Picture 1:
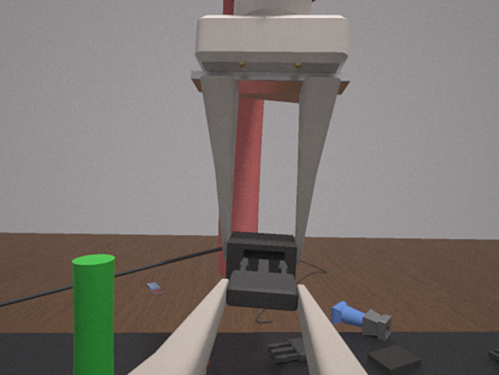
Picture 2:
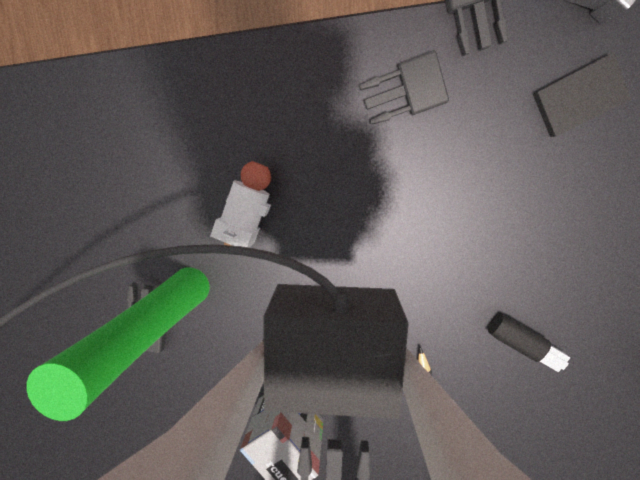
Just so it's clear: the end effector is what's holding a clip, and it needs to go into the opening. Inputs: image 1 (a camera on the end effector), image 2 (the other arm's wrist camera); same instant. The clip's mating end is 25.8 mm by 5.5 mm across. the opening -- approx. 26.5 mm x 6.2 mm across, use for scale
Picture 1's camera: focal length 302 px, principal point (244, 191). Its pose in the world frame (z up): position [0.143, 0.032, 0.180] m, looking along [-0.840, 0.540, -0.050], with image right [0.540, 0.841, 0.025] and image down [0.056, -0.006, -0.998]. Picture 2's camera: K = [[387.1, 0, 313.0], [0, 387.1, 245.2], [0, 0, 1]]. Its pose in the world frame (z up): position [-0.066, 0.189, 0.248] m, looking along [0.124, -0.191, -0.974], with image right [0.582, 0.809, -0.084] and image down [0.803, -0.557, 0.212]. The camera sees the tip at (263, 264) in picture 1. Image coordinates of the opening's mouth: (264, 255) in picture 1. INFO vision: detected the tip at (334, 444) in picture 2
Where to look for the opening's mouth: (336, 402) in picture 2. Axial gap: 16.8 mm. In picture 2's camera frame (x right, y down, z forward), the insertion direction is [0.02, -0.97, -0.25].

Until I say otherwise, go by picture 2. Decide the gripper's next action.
It's lined up and straight, so guide it straight in.
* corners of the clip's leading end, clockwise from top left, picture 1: (243, 257), (284, 260), (284, 270), (242, 267)
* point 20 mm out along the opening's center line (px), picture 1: (263, 266)
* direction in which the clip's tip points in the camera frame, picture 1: [0.08, -0.08, 0.99]
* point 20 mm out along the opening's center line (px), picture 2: (334, 452)
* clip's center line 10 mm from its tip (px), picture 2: (333, 468)
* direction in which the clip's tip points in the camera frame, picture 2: [0.02, -0.97, -0.25]
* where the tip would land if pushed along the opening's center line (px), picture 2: (336, 402)
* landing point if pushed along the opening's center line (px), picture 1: (264, 255)
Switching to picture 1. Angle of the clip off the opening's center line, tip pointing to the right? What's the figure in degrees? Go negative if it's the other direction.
0
